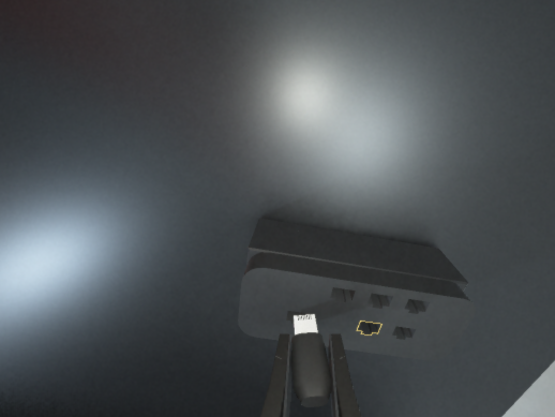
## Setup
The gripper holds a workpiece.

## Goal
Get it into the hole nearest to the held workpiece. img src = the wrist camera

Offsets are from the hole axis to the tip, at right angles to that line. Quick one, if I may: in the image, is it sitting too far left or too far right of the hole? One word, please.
right

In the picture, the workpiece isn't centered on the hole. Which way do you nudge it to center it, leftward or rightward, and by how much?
Leftward, 3.7 mm

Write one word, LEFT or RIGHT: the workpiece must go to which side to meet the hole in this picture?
LEFT

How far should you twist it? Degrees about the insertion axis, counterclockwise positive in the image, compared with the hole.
-11

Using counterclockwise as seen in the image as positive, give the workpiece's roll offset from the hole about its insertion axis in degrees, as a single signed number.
11

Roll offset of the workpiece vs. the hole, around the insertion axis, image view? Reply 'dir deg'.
ccw 11

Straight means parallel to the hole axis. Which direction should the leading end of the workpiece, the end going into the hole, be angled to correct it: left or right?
right

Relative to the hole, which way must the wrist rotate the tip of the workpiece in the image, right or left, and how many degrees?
Right, 6 degrees
